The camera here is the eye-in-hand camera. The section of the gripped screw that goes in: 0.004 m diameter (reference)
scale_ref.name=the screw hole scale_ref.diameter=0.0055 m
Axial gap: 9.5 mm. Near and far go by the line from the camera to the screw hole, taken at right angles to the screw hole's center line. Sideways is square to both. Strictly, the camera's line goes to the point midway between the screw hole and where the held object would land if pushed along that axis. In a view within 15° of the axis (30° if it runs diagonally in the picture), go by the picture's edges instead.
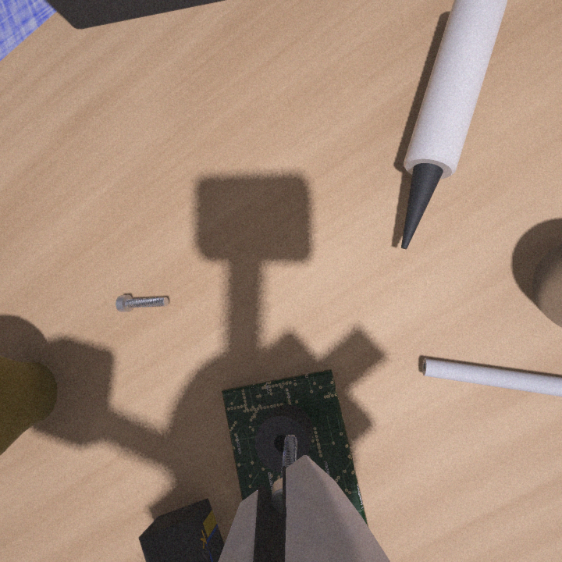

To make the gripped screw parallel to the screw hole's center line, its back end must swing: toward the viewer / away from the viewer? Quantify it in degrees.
Toward, 13 degrees
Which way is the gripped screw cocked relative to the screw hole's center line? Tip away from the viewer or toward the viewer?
Toward
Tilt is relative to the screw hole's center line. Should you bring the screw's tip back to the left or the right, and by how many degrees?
The right, 14°
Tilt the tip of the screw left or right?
Right
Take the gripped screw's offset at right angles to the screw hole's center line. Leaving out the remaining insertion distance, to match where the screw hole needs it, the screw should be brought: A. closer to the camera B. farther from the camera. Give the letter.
B
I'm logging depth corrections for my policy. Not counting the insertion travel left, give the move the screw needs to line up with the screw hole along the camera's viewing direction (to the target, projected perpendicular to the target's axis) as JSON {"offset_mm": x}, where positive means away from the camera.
{"offset_mm": 7.0}
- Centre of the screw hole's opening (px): (281, 444)
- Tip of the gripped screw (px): (290, 439)
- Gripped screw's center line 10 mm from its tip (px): (289, 464)
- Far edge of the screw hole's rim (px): (277, 451)
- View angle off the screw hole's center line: 24 degrees
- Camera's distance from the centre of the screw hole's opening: 12.3 cm
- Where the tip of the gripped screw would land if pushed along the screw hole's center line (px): (295, 428)
